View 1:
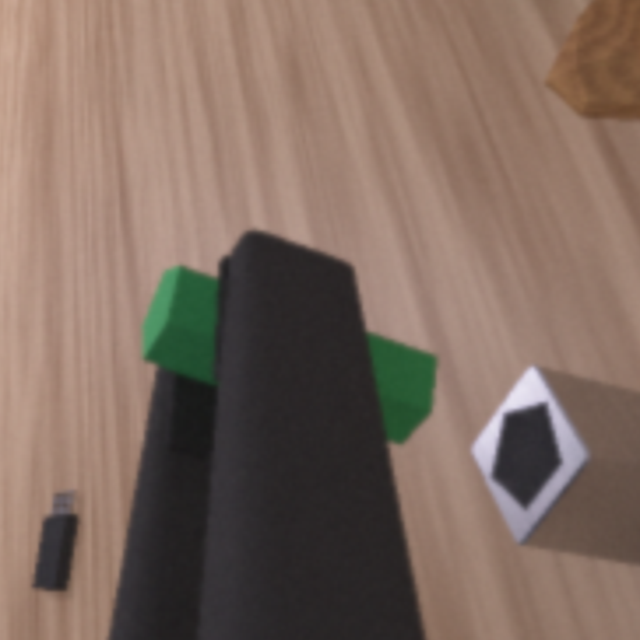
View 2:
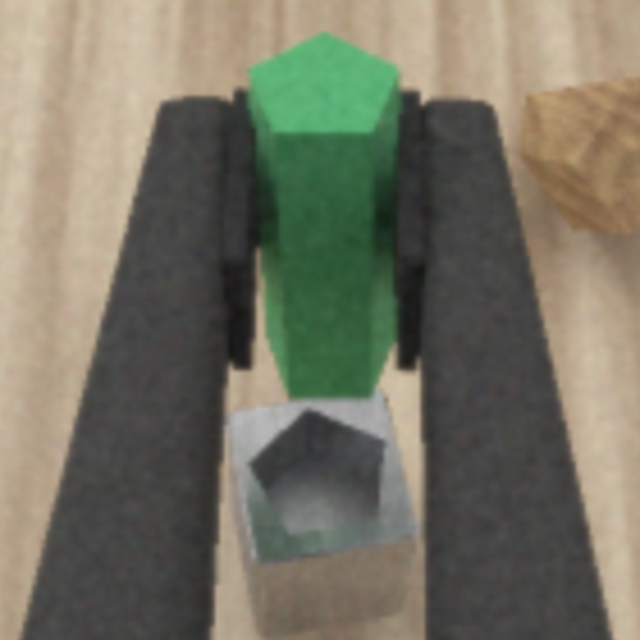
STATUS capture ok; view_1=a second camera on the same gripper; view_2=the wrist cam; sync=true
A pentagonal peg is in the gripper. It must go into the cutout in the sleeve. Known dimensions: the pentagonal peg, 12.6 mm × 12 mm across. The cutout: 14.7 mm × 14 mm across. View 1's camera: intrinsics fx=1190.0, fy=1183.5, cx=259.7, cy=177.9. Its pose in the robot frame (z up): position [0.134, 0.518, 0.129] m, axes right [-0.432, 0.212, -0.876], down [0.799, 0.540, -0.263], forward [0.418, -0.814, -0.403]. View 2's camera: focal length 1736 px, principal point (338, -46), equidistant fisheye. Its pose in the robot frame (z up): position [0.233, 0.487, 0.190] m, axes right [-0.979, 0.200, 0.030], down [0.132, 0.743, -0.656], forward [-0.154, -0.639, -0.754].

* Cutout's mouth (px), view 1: (525, 452)
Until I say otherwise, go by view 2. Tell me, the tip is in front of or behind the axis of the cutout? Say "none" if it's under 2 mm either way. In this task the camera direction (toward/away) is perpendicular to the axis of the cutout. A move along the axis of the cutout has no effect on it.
Behind
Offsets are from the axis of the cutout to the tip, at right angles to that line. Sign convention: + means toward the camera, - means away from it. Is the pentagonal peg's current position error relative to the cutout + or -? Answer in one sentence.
The error is -.
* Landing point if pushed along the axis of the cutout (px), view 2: (326, 430)
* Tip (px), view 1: (414, 396)
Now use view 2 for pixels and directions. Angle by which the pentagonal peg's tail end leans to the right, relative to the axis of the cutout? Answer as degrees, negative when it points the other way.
-3
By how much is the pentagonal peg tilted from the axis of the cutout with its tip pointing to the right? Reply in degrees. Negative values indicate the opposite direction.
+3
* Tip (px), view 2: (330, 355)
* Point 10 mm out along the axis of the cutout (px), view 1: (464, 439)
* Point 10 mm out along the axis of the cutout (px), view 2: (323, 432)
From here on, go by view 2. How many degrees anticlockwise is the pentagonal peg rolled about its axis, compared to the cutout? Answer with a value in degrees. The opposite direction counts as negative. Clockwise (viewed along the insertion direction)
-12
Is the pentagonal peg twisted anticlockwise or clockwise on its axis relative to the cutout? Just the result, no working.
Clockwise
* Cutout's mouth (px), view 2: (321, 472)
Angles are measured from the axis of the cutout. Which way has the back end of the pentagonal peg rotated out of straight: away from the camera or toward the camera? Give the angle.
Away from the camera, 10°
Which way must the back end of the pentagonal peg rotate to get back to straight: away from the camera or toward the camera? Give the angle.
Toward the camera, 10°
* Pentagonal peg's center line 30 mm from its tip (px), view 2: (325, 137)
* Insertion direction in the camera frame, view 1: [0.88, 0.26, 0.40]
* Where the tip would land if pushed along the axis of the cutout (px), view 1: (517, 419)
